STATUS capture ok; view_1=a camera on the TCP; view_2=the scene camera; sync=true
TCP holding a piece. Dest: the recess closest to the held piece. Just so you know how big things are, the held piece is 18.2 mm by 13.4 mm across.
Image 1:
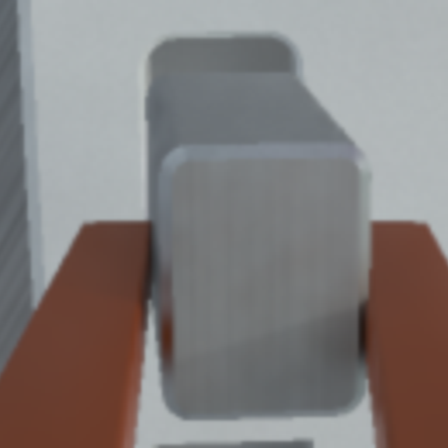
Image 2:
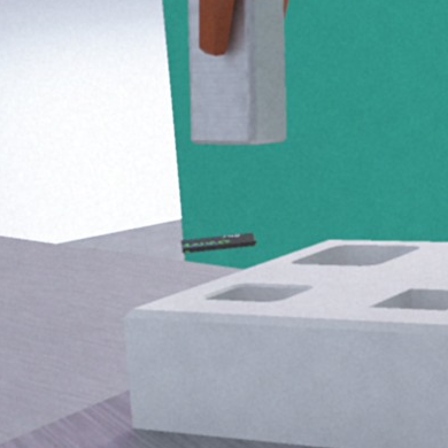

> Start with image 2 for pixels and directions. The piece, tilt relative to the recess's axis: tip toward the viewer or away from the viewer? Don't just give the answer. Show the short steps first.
If it were straight, the piece would be seen about 85° from end-on
It's seen about 87° from end-on
Its back end leans 87 - 85 = 2° away from the viewer, so its tip points toward the viewer
=> toward
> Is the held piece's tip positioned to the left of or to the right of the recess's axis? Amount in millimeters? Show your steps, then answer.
Tip at (239, 142), recess at (257, 292)
Gap along the axis ≈ 33.7 mm
Pushed straight in, it lands at (251, 291)
Its miss has a component of 5.5 px to the left
Scale that way ≈ 4.5 px/mm
Offset = 5.5 / 4.5 = 1.2 mm
=> 1.2 mm left
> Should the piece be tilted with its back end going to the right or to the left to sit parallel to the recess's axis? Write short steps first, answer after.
Tip at (239, 142)
30 mm back along its center line: (235, 7)
If it were straight, that would be at (227, 7)
The difference has a component of 8.3 px to the right
At about 4.54 px/mm, that's 8.3 / 4.54 = 1.8 mm
Its back end leans asin(1.8 / 30) = 3° that way, so its tip points to the left
=> left
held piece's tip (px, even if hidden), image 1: (225, 178)
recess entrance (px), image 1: (222, 136)
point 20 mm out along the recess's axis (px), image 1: (224, 168)
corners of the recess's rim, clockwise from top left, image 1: (143, 40), (296, 35), (300, 230), (150, 234)
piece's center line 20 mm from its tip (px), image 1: (246, 234)
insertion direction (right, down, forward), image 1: [-0.03, -0.22, 0.98]
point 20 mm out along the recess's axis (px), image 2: (249, 203)
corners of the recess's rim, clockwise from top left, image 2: (197, 298), (240, 283), (315, 286), (275, 301)
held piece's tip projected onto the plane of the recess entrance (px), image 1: (223, 121)
